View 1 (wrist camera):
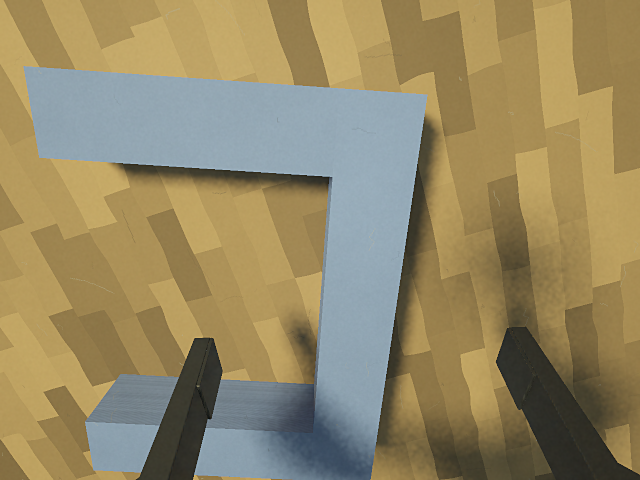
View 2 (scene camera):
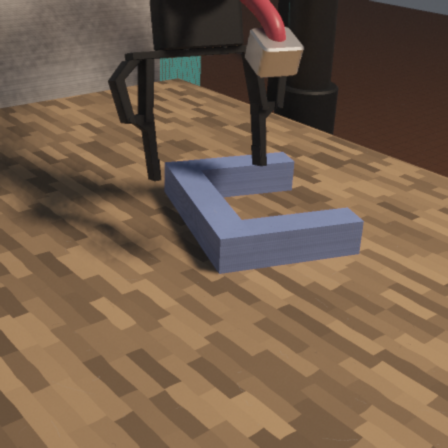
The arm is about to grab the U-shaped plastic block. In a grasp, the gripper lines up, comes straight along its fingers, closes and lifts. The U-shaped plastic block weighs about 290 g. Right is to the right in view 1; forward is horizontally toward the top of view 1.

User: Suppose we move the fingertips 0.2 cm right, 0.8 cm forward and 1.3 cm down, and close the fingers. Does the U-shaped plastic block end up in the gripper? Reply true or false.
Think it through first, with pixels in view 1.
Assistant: Open fingertips: (232, 313) and (495, 304)
Their height above the table: 4.1 cm
Way in: clear.
Between the pads: nothing. They close 0.8 cm short of it.
Answer: false

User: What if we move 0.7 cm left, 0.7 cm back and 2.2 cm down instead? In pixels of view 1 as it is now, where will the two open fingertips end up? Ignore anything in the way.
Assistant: (216, 334) and (455, 326)

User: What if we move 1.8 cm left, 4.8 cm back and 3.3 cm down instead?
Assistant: (207, 399) and (412, 392)
